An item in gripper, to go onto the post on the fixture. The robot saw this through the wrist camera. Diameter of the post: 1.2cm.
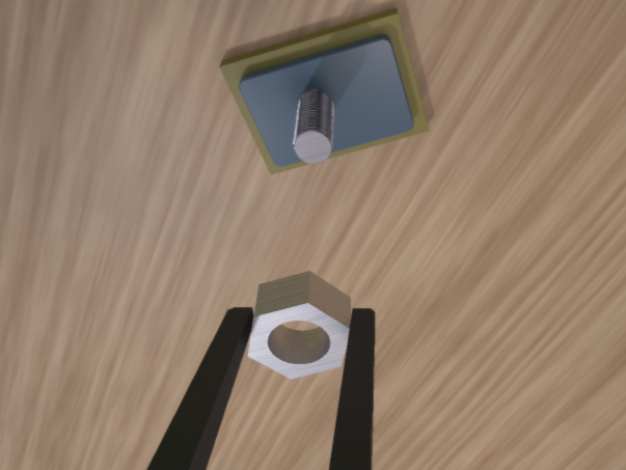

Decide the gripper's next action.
It's lined up and straight, so slide it straight on.
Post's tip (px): (313, 147)
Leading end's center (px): (301, 309)
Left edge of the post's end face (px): (293, 145)
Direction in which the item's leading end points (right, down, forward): [-0.09, -0.64, 0.76]

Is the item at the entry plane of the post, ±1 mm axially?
No
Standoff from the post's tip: 72.8 mm
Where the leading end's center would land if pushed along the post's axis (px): (313, 146)
